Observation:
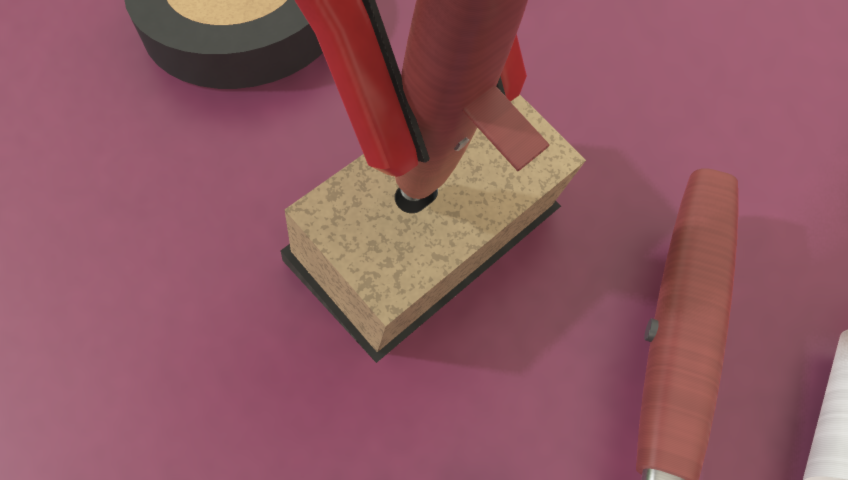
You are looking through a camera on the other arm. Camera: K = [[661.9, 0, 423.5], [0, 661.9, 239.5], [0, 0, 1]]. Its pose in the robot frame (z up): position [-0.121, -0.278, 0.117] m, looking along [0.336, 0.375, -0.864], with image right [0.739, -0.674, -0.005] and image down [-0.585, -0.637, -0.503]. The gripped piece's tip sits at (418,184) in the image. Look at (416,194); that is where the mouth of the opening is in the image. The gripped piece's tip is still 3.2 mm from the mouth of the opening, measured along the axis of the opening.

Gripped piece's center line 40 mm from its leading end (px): (455,60)
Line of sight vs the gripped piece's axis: 21 degrees
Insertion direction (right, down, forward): [-0.13, 0.36, 0.92]
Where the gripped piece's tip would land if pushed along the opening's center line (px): (416,192)

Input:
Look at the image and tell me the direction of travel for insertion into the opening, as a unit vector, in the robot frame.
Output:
[0.00, 0.20, -0.98]

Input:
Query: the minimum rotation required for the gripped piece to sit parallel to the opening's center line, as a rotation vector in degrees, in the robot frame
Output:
[-4, 5, 1]

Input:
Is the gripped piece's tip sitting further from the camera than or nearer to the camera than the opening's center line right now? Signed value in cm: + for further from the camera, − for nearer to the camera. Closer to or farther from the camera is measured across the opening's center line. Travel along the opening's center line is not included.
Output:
+0.02

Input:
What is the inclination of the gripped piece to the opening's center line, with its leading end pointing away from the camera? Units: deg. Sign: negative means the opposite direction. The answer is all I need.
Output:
+7

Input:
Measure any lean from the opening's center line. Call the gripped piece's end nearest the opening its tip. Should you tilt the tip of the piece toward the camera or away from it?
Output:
toward

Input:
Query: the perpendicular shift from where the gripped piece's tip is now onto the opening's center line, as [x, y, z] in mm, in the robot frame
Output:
[-0.2, -0.2, 0.0]
